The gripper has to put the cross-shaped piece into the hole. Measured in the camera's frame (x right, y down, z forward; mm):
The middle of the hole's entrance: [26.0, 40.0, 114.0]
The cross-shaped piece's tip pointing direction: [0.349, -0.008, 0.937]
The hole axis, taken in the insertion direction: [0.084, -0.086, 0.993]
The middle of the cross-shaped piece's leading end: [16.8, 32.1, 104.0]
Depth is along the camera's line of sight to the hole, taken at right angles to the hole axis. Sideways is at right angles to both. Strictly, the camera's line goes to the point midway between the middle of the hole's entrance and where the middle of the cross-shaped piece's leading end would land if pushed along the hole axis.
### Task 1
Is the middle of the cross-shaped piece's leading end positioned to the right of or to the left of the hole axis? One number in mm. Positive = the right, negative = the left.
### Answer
-5.7
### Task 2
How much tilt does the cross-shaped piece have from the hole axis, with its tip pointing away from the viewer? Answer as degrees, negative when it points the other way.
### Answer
+8
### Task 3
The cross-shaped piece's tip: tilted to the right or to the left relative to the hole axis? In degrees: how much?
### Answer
14° right
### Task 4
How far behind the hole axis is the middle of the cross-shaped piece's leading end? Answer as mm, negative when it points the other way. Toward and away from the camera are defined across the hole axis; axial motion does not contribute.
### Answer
-10.6
